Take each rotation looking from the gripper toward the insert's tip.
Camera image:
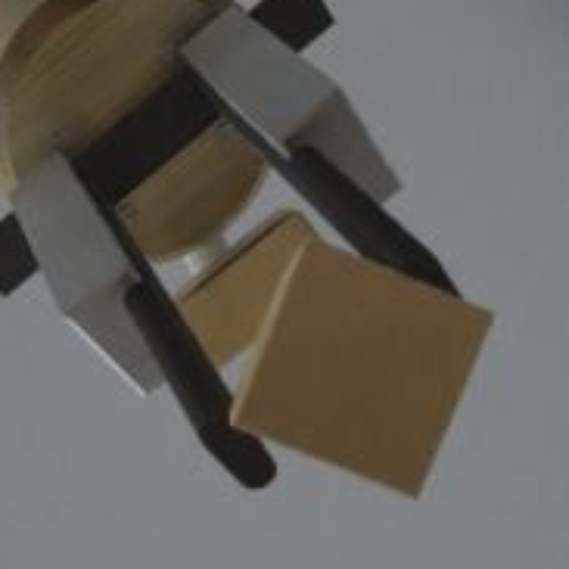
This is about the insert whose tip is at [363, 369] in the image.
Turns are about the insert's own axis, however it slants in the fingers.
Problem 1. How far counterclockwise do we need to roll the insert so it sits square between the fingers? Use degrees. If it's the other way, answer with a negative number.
29.0
